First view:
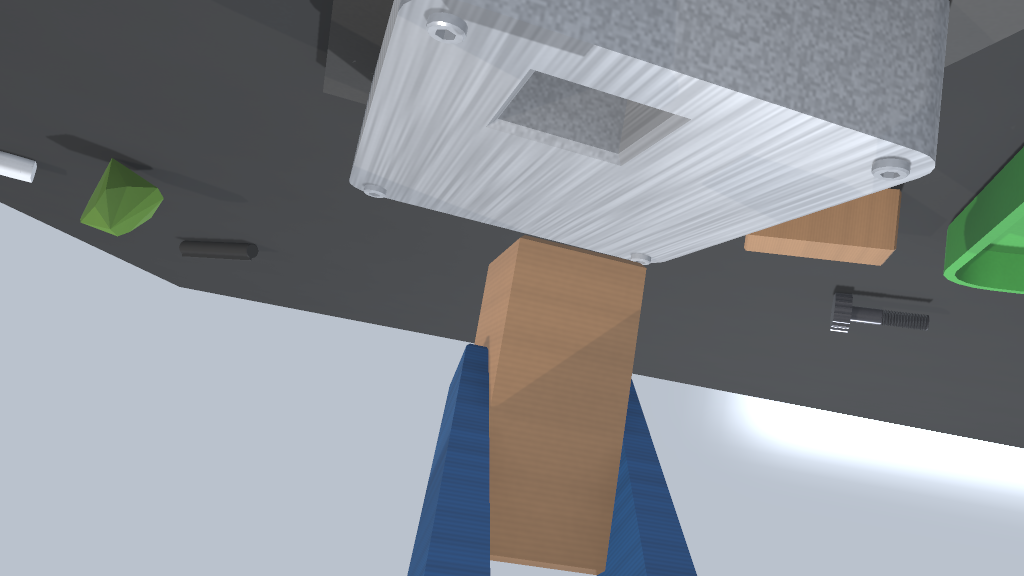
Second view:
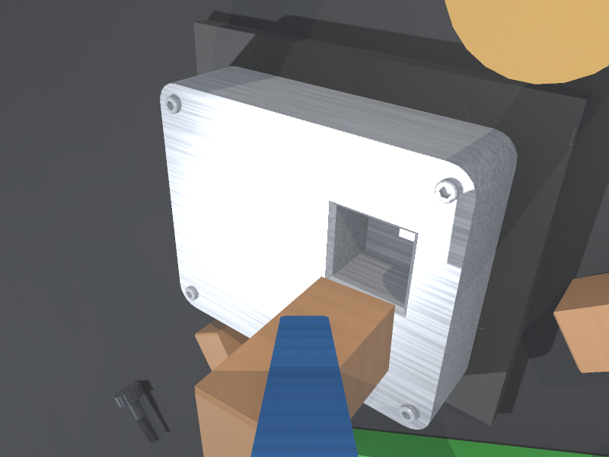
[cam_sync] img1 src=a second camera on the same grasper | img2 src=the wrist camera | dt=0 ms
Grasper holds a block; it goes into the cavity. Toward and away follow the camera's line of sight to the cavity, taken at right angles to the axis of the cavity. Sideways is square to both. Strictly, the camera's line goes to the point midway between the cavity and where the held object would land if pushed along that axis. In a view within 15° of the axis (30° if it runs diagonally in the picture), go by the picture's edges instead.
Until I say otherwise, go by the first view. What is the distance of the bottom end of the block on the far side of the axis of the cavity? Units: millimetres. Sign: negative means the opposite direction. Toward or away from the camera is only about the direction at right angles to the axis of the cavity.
-11.2
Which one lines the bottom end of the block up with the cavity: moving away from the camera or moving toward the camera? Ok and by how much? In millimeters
Away, 11.2 mm
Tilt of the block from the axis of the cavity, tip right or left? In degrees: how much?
Left, 1°
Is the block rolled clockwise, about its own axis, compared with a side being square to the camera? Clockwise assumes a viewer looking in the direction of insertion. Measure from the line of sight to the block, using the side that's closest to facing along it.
Yes
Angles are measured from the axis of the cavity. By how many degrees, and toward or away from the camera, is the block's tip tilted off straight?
2 degrees, away from the camera.
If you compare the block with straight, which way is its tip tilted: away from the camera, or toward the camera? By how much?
Away from the camera, 2 degrees
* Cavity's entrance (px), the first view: (581,123)
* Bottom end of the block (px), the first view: (563,261)
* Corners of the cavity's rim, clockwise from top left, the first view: (536,75), (678,119), (617,161), (496,126)
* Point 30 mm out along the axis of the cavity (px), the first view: (543,336)
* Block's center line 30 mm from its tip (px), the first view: (521,522)
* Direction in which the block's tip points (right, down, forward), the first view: [0.17, -0.96, 0.21]
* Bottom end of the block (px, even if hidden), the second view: (356,321)
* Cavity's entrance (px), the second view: (367,259)
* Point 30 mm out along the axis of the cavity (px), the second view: (282,329)
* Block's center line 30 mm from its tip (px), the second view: (251,432)
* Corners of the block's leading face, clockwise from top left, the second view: (325,278), (393,304), (387,364), (324,336)
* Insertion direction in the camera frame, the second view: [0.60, -0.40, 0.69]
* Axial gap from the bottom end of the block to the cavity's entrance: 22.1 mm
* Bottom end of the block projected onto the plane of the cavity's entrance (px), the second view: (413,267)
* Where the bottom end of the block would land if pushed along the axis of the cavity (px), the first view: (594,89)
